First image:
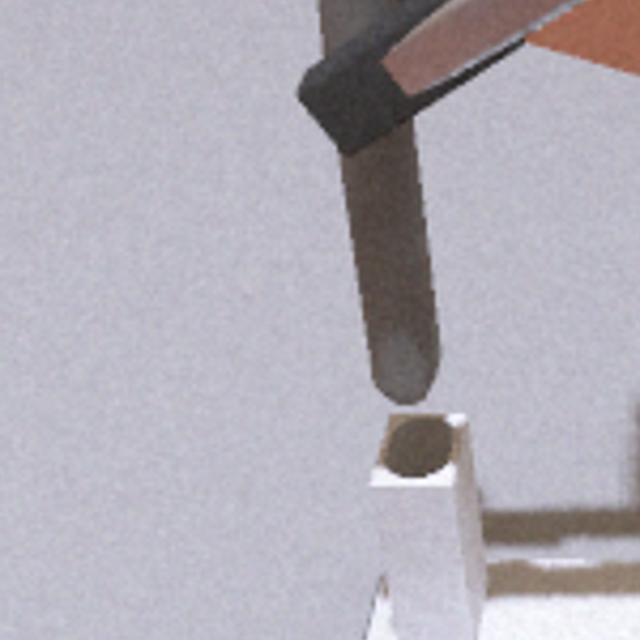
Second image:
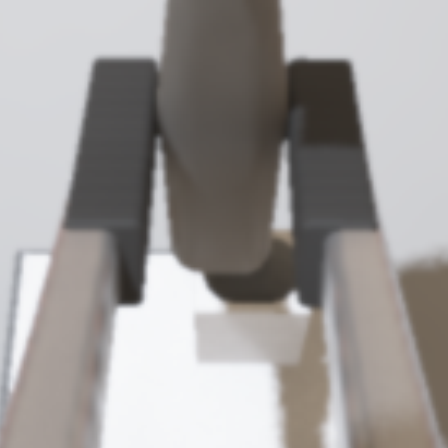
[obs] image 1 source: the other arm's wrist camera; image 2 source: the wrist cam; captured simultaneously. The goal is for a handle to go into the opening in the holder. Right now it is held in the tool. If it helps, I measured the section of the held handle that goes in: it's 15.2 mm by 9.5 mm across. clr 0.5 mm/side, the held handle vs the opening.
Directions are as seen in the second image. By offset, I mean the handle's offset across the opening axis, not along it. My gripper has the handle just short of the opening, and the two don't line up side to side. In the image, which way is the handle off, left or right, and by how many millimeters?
Left, 5.0 mm
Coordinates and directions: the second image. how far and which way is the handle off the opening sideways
5.0 mm left
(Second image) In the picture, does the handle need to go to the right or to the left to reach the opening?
It needs to go to the right.
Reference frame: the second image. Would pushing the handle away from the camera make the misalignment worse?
No
